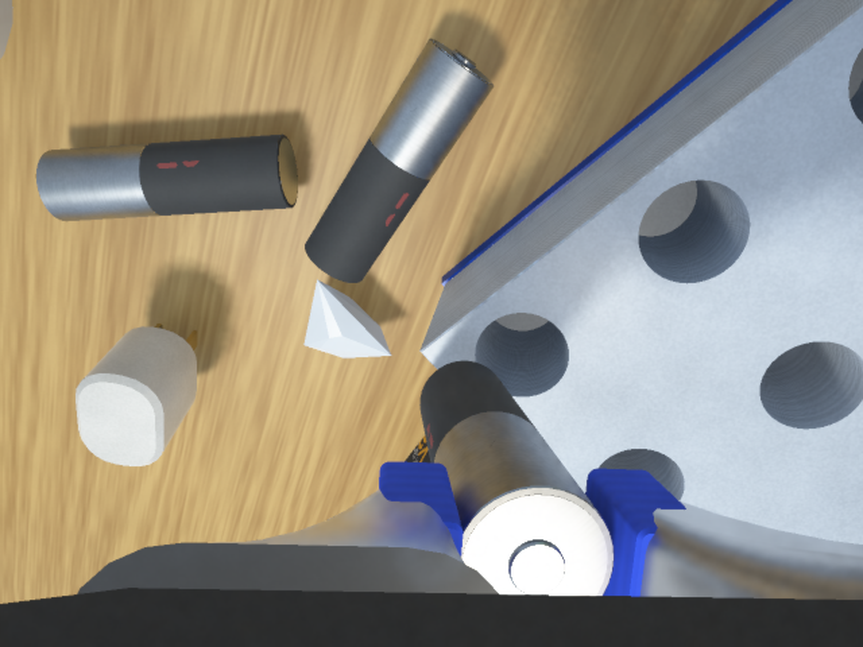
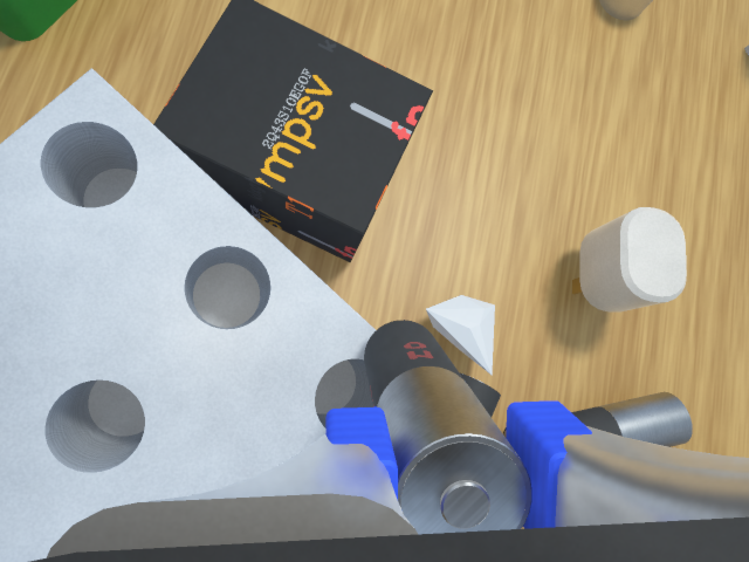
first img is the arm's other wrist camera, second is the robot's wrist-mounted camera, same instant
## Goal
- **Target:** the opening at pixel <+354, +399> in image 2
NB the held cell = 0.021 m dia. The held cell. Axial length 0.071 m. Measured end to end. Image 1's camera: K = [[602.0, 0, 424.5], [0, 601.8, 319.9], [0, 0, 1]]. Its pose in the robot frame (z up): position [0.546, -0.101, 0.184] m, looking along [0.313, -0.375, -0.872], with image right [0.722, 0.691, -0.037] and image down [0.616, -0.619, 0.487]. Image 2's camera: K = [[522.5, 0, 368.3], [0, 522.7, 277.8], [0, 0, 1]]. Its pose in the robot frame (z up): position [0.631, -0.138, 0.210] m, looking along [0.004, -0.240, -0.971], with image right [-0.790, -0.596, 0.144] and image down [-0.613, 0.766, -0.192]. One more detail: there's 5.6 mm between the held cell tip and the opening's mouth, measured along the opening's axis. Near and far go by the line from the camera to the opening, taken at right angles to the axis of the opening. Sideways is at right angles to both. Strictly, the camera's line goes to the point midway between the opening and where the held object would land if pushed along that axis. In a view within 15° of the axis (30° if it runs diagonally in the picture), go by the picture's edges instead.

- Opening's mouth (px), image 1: (521, 356)
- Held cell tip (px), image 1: (462, 402)
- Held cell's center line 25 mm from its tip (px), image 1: (479, 439)
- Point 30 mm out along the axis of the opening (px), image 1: (520, 421)
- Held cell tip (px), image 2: (401, 356)
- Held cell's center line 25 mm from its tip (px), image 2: (415, 389)
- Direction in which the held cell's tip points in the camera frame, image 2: [-0.07, -0.16, 0.98]
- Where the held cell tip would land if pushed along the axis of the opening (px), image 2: (395, 354)
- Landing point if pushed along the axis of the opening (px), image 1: (464, 391)
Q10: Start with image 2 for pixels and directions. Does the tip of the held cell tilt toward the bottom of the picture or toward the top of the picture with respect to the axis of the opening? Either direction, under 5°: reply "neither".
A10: Up
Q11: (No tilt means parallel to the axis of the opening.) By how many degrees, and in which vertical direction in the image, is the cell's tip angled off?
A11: 17° up
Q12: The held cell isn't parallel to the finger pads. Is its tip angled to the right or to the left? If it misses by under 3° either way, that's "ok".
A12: ok
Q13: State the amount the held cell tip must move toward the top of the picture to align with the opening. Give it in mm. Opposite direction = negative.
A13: -15.6
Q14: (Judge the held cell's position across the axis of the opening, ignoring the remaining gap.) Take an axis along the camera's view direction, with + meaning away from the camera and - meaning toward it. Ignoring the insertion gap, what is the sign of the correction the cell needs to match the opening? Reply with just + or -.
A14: -
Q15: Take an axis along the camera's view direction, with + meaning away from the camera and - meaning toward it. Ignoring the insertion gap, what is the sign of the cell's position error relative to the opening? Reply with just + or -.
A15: +
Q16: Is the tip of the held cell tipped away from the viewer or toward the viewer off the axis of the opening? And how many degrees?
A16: 6° away
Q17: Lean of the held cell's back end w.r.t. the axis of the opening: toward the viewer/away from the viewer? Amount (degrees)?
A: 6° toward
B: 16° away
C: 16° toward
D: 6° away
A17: A
